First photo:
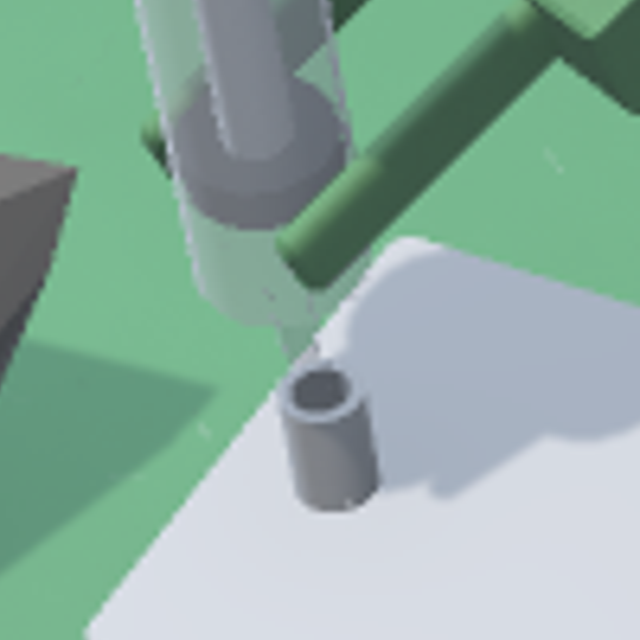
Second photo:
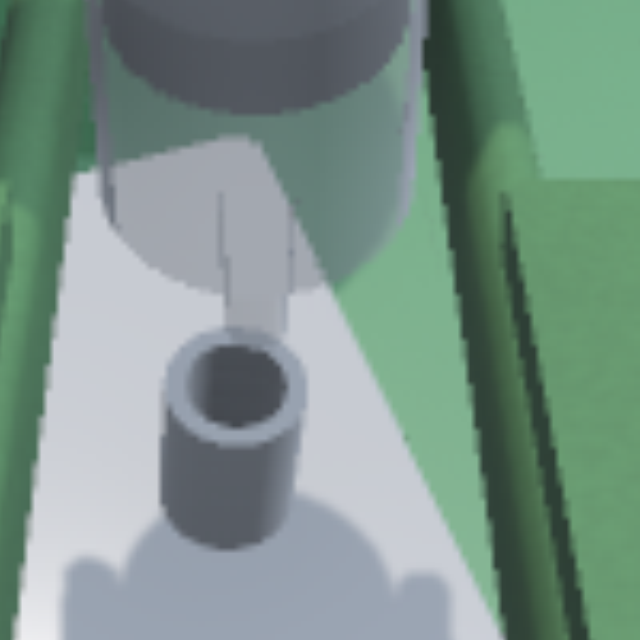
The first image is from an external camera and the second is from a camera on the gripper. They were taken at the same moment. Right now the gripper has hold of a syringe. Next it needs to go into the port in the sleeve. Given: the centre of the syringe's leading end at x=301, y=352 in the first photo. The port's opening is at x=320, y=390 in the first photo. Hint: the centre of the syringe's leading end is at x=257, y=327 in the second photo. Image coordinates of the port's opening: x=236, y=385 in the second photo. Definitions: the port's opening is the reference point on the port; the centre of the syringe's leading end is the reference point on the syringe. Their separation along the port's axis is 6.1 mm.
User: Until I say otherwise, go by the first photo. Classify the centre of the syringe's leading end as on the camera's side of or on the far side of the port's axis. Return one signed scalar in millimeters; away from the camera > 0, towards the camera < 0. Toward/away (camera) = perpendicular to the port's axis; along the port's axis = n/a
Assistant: +0.5
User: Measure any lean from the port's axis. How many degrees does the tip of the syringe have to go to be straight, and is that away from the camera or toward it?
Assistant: 5°, toward the camera
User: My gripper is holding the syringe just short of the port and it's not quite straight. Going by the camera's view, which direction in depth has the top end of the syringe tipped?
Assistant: Toward the camera
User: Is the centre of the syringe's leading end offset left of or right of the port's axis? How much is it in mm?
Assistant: left, 1.4 mm
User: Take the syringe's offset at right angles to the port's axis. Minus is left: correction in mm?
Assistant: 1.4 mm
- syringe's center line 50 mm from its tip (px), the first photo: x=243, y=57
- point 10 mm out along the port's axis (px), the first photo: x=310, y=330
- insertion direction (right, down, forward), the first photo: [0.05, 0.70, 0.71]
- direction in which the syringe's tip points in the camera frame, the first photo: [0.05, 0.64, 0.77]
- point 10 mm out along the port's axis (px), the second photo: x=243, y=306
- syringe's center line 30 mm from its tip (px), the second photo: x=255, y=25
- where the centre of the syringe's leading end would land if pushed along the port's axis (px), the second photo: x=252, y=375
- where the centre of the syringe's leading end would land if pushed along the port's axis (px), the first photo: x=308, y=389
